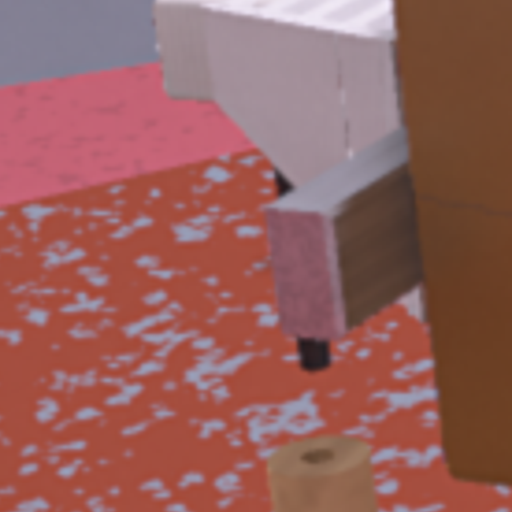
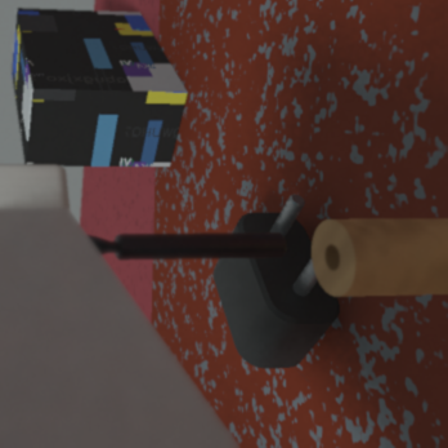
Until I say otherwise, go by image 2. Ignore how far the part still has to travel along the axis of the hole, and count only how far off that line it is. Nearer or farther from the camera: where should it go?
farther

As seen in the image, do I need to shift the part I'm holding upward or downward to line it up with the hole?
downward

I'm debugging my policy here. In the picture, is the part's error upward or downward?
Upward

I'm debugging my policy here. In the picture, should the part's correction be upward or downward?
Downward
